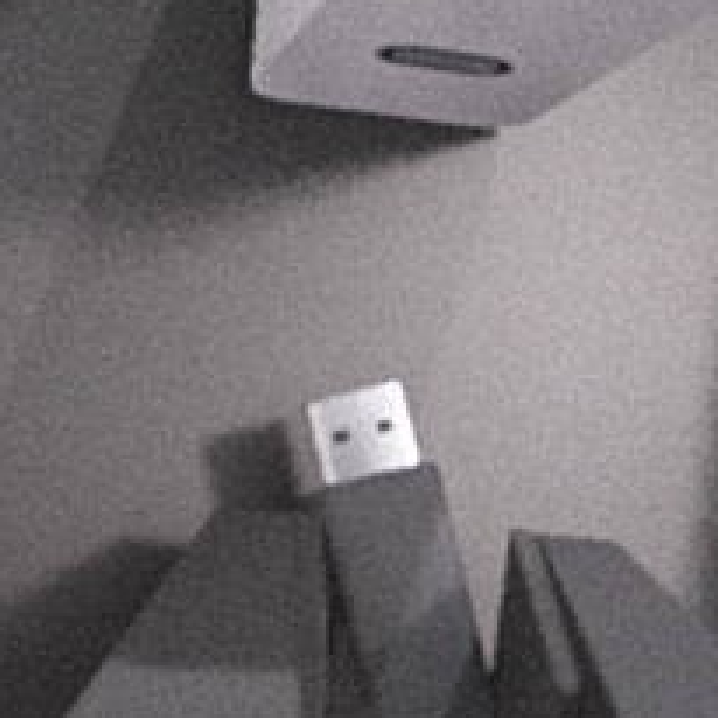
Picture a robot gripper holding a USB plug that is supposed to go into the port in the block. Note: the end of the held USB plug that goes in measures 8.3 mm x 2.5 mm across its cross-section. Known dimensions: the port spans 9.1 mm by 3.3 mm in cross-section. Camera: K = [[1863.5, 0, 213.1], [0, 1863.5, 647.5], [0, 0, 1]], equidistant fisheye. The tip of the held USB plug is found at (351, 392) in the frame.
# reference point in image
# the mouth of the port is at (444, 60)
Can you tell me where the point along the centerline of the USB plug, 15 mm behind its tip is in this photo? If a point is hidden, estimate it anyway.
(397, 572)

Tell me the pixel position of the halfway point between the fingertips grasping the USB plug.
(406, 603)

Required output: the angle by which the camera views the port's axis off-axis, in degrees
74

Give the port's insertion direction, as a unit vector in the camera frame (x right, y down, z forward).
[0.07, -1.00, -0.04]

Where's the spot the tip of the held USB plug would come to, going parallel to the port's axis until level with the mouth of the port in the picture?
(373, 69)

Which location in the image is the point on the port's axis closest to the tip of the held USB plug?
(424, 391)

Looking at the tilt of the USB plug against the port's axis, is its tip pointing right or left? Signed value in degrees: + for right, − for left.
-18

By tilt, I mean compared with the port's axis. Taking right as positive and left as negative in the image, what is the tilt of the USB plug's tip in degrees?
-18°

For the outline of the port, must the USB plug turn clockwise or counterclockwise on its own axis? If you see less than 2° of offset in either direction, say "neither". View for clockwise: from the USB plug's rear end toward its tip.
clockwise

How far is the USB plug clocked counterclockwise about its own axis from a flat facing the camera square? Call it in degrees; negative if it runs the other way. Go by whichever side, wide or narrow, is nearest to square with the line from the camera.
-4

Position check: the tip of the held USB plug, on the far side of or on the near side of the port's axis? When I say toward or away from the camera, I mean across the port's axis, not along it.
far side
